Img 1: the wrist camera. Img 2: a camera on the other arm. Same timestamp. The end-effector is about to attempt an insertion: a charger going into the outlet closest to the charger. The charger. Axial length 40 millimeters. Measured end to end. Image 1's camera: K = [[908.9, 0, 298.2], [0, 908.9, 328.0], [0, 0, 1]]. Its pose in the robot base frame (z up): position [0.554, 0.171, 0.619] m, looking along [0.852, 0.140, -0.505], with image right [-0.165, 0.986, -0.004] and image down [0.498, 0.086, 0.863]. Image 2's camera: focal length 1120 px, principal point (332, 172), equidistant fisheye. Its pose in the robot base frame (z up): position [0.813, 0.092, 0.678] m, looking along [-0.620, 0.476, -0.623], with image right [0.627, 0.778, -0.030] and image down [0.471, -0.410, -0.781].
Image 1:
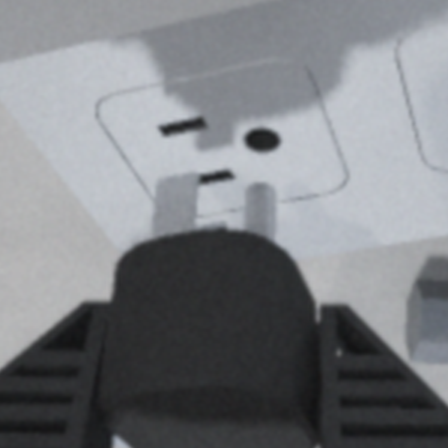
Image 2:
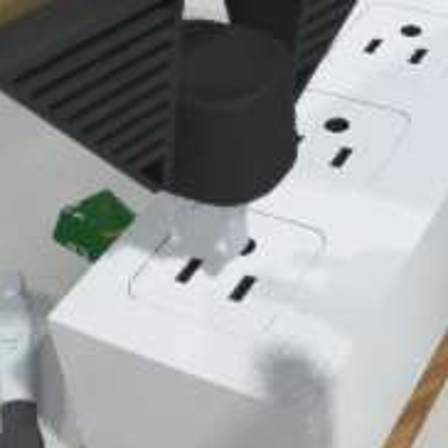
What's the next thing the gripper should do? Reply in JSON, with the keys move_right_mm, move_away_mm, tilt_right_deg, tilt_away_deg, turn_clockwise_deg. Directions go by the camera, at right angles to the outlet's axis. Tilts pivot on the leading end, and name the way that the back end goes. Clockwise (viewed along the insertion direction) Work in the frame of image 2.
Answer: {"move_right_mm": 0.0, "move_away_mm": -0.1, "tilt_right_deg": 0, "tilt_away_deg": 0, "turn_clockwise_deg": 0}
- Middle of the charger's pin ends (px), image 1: (224, 195)
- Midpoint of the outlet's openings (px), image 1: (227, 147)
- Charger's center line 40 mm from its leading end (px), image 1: (211, 433)
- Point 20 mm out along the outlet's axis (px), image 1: (221, 249)
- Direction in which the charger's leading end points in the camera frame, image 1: [0.00, -0.86, 0.51]
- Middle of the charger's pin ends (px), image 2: (223, 227)
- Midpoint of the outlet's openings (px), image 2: (227, 263)
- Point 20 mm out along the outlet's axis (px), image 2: (218, 188)
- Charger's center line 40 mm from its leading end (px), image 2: (203, 59)
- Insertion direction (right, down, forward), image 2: [0.03, 0.78, 0.62]
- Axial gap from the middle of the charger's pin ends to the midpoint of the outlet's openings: 9.9 mm
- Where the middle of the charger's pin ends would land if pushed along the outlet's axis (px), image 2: (227, 263)
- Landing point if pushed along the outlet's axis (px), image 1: (227, 147)
